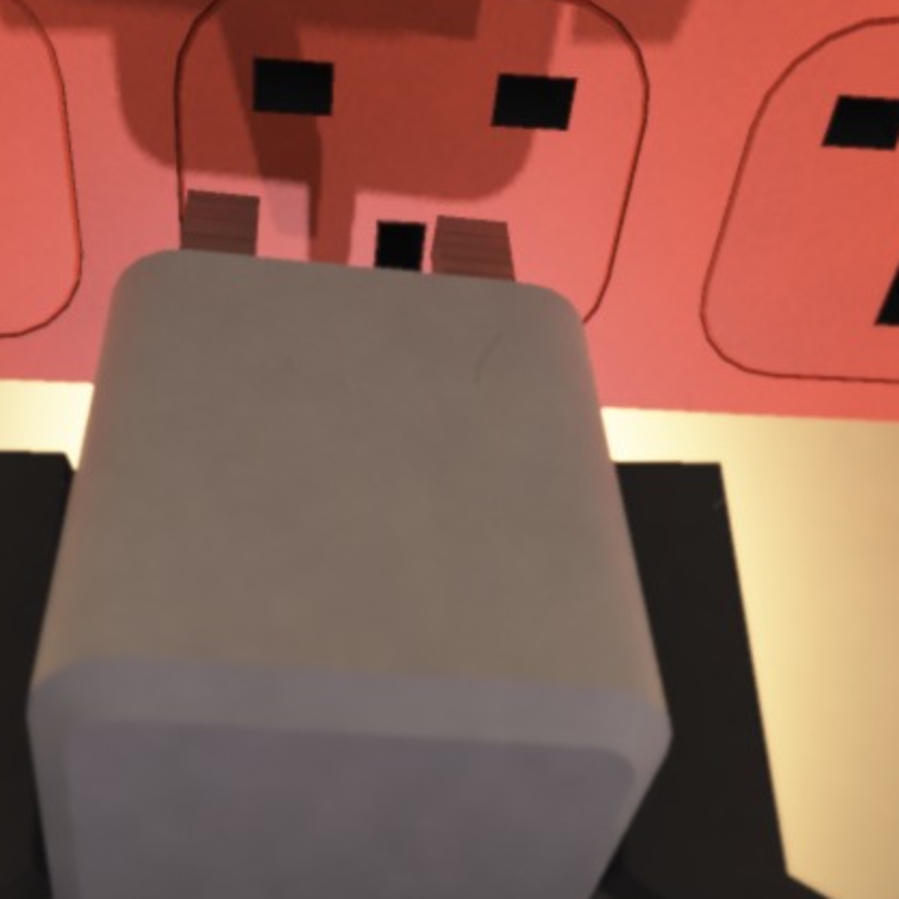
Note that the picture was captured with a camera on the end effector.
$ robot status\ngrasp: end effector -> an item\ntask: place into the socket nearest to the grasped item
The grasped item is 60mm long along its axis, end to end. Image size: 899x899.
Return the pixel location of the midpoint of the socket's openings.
[404, 192]
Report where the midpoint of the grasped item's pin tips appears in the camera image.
[336, 311]
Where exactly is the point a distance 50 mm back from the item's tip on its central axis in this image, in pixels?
[335, 741]
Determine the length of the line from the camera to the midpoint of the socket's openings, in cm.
12.7 cm
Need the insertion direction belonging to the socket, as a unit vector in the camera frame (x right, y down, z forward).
[-0.02, -0.73, 0.68]
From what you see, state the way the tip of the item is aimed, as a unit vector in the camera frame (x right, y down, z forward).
[-0.02, -0.76, 0.65]
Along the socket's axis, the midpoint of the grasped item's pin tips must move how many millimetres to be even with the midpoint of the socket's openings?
9.6 mm
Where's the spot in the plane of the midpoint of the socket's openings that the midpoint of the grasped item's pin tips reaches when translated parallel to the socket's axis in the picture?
[336, 258]
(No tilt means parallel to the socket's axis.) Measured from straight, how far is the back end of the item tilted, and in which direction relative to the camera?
3°, away from the camera
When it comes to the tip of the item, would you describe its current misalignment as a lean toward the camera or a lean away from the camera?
Toward
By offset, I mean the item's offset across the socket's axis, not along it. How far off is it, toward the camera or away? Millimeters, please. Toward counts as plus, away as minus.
-6.8 mm
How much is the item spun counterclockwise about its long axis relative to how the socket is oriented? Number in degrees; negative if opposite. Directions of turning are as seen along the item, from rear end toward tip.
-3
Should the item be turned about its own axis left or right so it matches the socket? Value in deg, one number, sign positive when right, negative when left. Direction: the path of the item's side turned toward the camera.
-3
